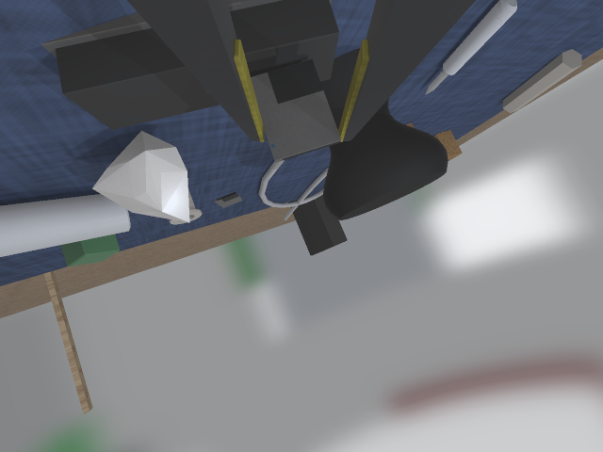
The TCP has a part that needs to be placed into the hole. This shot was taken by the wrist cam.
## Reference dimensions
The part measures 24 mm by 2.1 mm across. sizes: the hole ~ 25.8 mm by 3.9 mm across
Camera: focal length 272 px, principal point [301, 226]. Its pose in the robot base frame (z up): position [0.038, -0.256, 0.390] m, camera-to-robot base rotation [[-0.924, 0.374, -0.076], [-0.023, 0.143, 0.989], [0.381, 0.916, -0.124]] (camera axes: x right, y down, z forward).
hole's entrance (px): [267, 71]
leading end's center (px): [280, 70]
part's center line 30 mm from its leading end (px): [306, 146]
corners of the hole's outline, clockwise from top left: [232, 76], [301, 60], [301, 67], [234, 83]
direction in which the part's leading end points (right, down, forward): [-0.31, -0.94, 0.11]
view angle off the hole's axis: 52.3°
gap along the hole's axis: 2.3 mm
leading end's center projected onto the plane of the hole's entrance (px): [278, 64]
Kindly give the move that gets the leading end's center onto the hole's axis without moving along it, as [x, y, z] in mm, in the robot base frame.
[4.2, 2.4, -0.5]
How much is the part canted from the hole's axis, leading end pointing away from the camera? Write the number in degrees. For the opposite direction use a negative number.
-1.5
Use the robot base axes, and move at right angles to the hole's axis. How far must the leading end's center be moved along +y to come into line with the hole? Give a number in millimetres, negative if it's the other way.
2.4
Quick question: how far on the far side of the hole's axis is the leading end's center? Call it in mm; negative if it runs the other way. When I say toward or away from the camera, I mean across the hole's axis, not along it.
-1.8
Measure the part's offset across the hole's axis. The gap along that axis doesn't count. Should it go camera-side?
No.
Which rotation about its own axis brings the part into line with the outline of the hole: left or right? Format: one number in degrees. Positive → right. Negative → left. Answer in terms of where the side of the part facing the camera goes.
1.2
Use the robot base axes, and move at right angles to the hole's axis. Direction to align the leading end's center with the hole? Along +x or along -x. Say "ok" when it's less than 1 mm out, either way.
+x
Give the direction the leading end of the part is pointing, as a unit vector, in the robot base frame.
[-0.07, -0.02, -1.00]
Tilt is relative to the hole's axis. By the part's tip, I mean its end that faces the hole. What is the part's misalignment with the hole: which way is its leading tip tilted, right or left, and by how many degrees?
Left, 2.9 degrees
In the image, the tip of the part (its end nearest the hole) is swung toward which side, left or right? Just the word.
left
